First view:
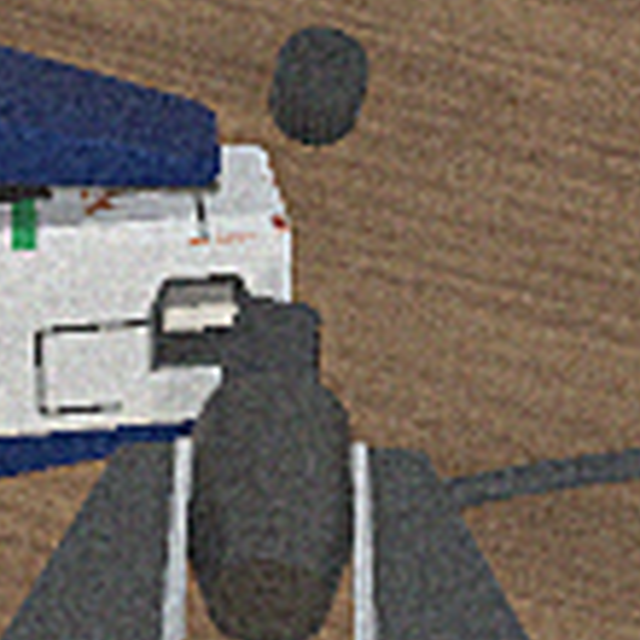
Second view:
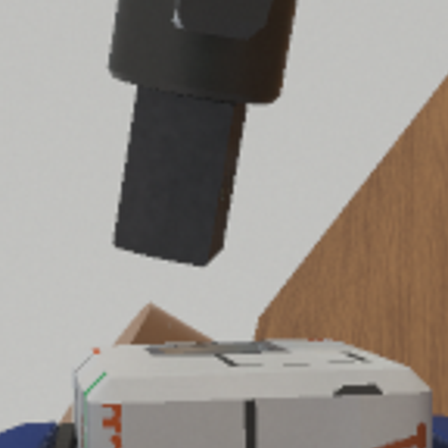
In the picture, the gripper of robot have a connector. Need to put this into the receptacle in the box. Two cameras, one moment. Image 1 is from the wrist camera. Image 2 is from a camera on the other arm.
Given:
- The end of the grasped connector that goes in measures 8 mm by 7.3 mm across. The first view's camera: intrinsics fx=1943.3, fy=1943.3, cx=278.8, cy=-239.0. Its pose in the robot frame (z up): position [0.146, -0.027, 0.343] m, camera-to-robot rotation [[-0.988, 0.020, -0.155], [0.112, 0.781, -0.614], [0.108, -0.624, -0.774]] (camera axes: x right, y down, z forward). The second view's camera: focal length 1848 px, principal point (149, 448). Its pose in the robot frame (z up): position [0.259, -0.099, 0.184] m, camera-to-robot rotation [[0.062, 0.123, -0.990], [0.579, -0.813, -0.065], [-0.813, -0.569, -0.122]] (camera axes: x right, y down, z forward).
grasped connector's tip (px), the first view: (274, 330)
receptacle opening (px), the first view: (201, 321)
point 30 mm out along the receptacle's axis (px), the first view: (246, 520)
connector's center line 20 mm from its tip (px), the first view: (271, 497)
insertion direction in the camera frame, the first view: [-0.15, -0.25, 0.96]
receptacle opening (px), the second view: (213, 349)
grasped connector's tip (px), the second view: (166, 251)
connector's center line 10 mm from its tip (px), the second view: (188, 116)
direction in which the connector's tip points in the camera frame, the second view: [-0.16, 0.95, 0.27]
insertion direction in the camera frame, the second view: [0.03, 0.99, 0.13]
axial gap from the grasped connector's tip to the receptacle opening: 0.007 m
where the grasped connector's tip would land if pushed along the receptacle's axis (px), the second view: (169, 345)
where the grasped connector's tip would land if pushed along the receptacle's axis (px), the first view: (263, 291)

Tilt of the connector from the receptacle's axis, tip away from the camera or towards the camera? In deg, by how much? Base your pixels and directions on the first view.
8° towards

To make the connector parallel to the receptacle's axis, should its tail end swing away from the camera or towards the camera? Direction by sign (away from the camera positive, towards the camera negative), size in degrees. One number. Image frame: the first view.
-8

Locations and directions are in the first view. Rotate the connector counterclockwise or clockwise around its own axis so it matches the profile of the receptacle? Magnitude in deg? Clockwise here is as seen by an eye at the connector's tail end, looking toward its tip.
14° counterclockwise

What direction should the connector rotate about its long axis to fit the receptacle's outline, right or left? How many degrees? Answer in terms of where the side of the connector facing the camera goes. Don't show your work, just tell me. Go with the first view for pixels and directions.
14° left

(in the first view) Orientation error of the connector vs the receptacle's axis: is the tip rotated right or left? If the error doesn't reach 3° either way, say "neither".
right

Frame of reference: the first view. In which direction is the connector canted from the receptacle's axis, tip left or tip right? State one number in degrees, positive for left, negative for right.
-11

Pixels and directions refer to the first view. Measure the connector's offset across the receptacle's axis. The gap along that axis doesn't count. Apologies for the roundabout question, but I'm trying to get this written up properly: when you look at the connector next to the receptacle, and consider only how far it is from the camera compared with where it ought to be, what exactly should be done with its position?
Move it farther from the camera

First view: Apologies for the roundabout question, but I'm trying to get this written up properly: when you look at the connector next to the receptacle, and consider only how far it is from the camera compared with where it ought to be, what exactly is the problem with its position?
It's too close to the camera

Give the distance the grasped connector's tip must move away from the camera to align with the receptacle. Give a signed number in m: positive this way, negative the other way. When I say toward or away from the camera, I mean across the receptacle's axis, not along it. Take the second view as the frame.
-0.006

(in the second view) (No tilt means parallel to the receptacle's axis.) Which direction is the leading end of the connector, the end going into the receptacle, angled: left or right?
left

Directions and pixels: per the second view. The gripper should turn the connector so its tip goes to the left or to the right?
So the tip goes to the right.
